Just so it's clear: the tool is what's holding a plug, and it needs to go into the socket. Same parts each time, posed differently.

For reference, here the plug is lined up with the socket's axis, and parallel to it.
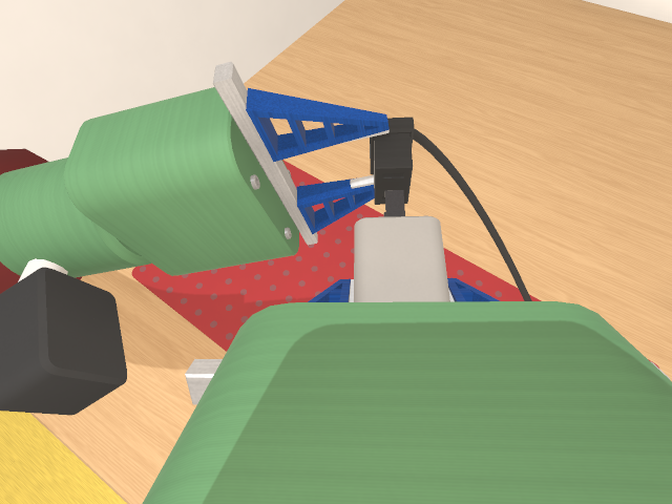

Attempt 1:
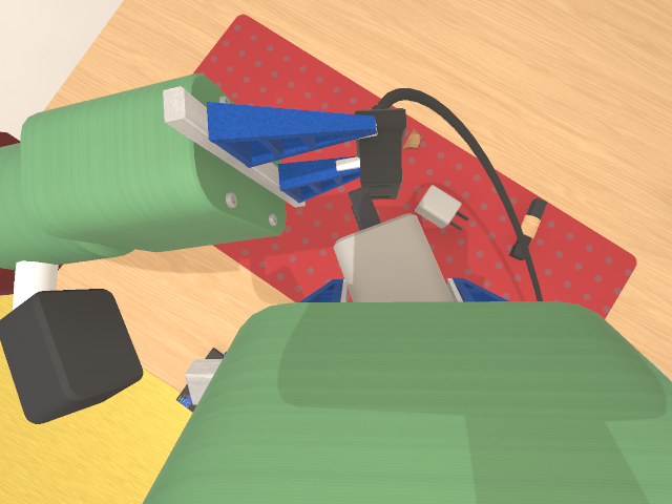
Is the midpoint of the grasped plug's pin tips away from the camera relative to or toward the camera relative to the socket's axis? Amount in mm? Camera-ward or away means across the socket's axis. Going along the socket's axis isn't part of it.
toward, 1 mm

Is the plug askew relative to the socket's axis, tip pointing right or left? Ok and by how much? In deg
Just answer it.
left, 20 degrees
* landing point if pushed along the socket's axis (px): (357, 191)
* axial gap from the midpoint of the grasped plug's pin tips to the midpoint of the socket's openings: 2 mm

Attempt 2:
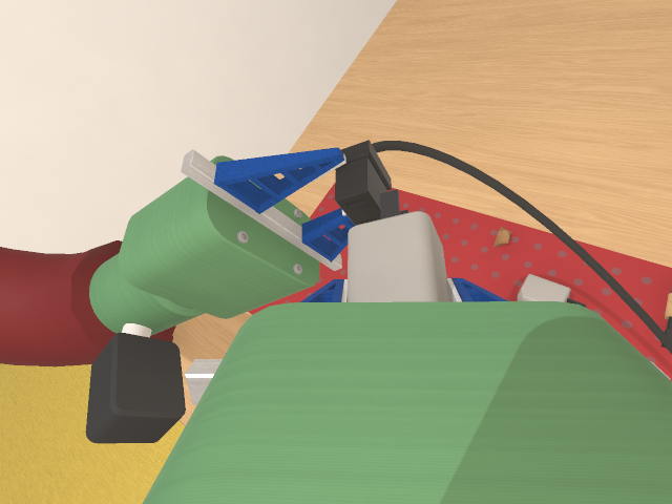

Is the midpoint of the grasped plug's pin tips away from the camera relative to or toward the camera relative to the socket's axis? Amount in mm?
toward, 6 mm

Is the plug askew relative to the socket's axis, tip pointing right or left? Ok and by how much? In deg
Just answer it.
0 degrees
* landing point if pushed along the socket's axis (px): (394, 200)
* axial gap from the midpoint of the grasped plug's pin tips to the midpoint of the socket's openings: 1 mm

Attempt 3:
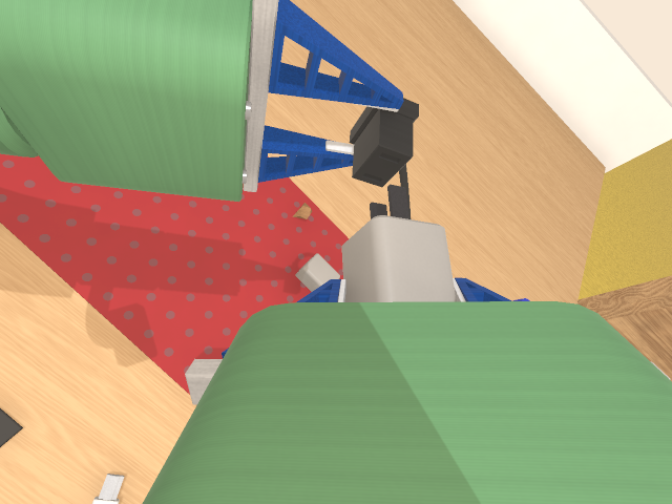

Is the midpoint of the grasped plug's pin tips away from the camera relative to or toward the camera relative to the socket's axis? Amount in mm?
away, 2 mm

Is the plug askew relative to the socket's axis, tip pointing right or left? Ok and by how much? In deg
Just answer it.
left, 6 degrees
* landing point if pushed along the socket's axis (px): (387, 171)
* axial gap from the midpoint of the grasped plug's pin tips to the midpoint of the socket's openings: 10 mm

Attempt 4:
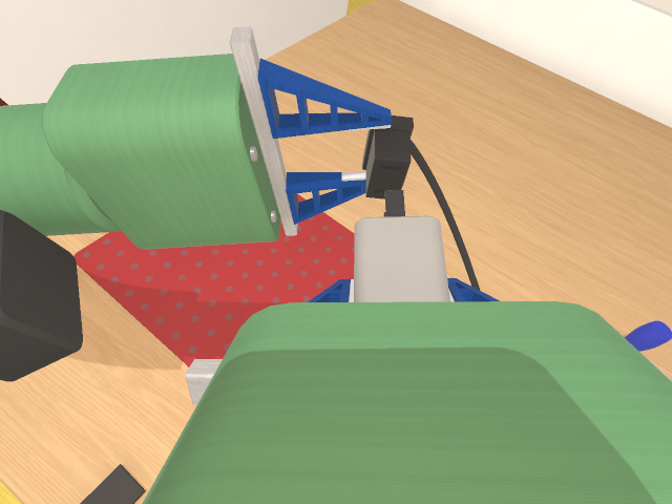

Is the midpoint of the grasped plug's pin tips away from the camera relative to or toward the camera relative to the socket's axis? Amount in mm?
0 mm

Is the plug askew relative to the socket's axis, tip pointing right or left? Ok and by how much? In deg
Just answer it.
left, 1 degree
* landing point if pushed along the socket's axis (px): (392, 180)
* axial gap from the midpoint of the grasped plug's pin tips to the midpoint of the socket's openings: 11 mm
